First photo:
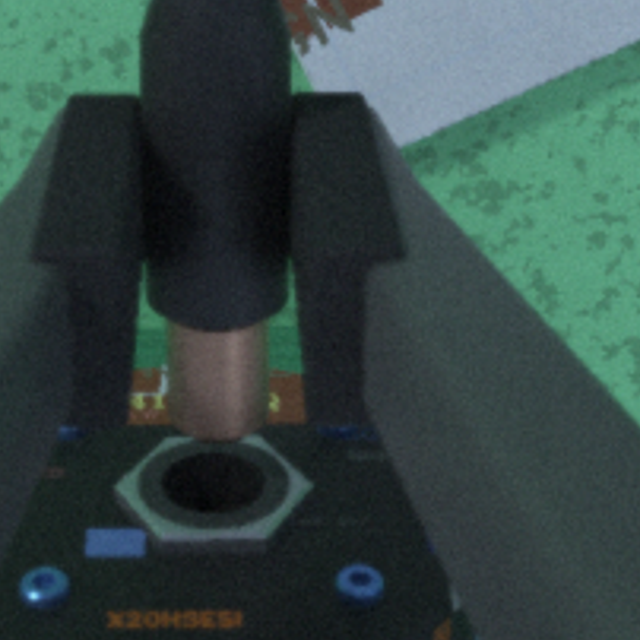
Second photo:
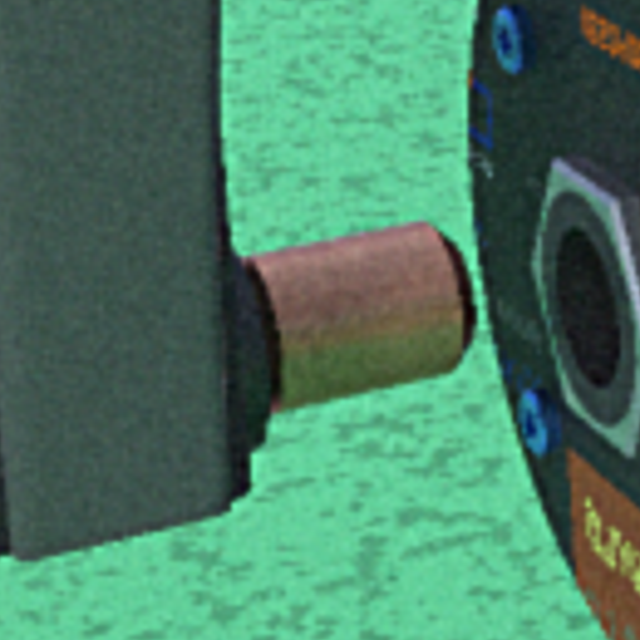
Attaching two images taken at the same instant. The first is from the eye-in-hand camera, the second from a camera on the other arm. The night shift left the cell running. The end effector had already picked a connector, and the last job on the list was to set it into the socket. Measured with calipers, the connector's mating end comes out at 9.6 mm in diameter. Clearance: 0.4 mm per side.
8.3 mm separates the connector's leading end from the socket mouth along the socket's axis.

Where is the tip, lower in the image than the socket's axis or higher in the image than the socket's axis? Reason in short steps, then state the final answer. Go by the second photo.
Tip at (456, 292), socket at (587, 308)
Gap along the axis ≈ 8.3 mm
Pushed straight in, it lands at (582, 265)
Its miss has a component of 42.9 px toward the top of the picture
Scale that way ≈ 16.0 px/mm
Offset = 42.9 / 16.0 = 2.7 mm
Answer: Higher
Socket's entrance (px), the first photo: (213, 482)
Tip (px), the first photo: (218, 424)
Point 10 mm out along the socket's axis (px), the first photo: (212, 393)
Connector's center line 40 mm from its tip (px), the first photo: (215, 25)
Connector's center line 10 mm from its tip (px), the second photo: (299, 326)
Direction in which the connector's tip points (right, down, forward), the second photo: [0.87, -0.13, 0.48]
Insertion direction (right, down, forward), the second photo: [0.87, -0.13, 0.48]
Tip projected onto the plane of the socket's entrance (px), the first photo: (219, 498)
